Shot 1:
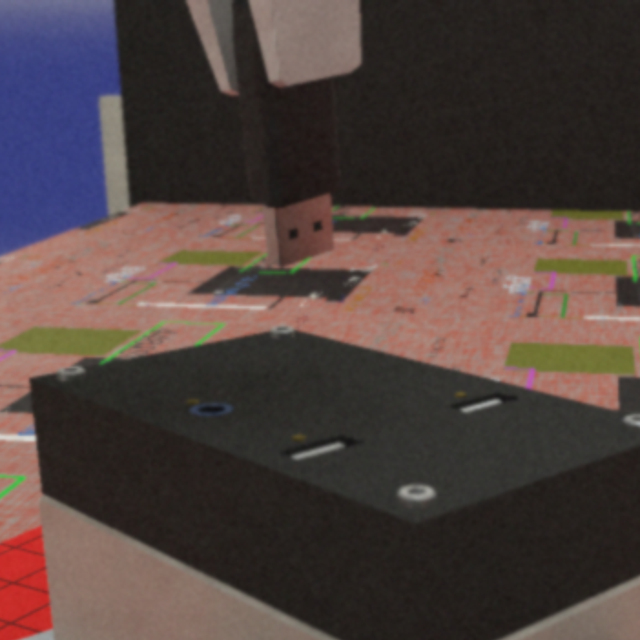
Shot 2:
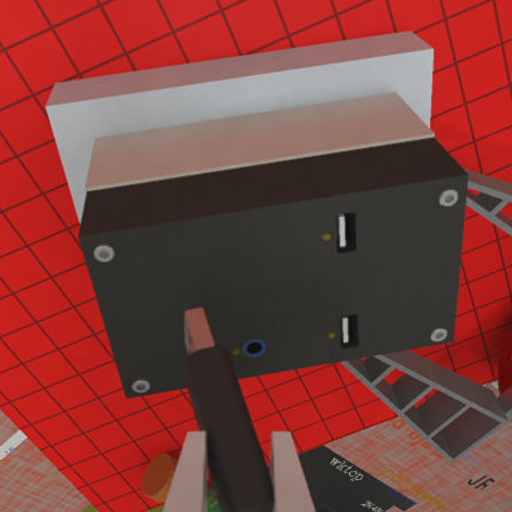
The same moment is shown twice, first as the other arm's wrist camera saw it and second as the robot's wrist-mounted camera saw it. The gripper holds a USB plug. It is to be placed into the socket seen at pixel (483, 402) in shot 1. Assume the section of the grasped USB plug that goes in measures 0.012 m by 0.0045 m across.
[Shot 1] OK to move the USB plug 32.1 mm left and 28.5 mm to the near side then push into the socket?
No. That move goes the wrong way. Tilt the USB plug's back end 2.3° right and 14.9° to the far side, pivoting on its leading end. Roll it 6.8° counterclockwise, as seen from its back end. Shift the USB plug 32.1 mm right and 28.5 mm to the near side. Then slide it straight in.
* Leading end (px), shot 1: (301, 255)
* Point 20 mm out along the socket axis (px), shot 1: (486, 284)
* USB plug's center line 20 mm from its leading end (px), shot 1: (291, 149)
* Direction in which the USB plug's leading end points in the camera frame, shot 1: [0.04, 0.81, 0.59]
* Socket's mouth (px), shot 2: (346, 233)
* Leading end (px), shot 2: (193, 324)
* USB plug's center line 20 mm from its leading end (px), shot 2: (216, 399)
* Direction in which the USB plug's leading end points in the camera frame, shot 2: [-0.30, -0.62, 0.73]
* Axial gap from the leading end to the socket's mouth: 20.1 mm
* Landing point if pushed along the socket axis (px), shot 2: (189, 271)
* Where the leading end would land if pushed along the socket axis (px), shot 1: (304, 362)

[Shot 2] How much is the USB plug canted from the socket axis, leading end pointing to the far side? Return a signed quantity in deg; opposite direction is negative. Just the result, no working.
-13.0

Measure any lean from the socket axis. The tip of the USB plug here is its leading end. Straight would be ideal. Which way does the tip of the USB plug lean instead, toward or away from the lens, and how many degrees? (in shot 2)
Toward the lens, 13.0°
